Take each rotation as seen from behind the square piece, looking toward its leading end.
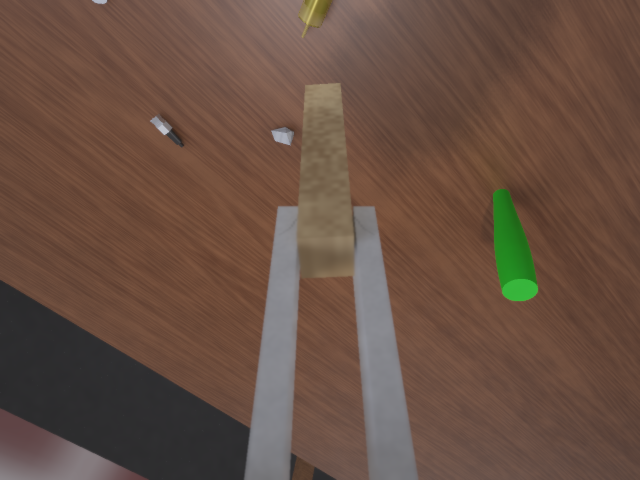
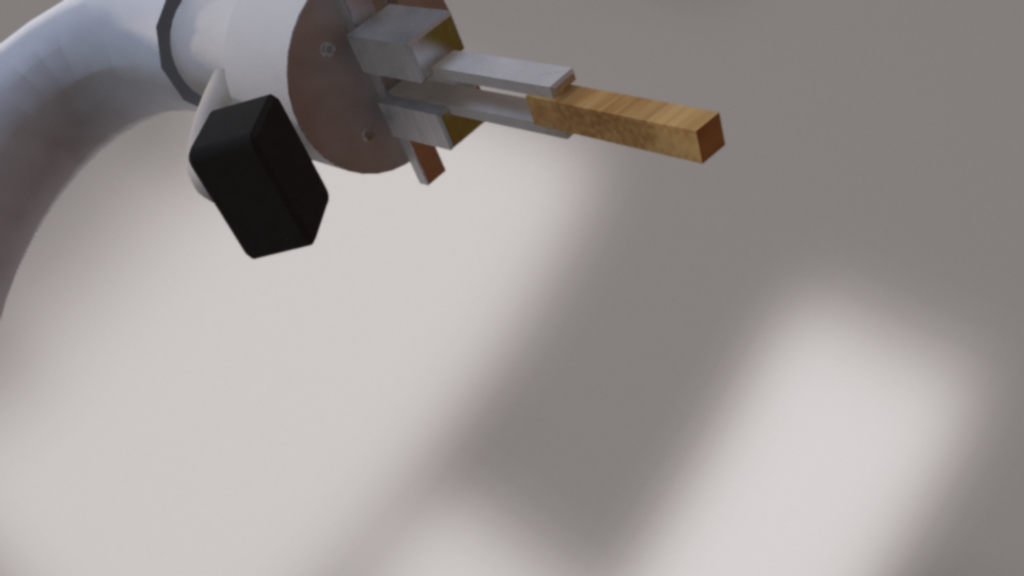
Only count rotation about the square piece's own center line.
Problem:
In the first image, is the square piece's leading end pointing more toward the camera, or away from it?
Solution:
away

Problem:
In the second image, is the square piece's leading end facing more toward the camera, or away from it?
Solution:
toward
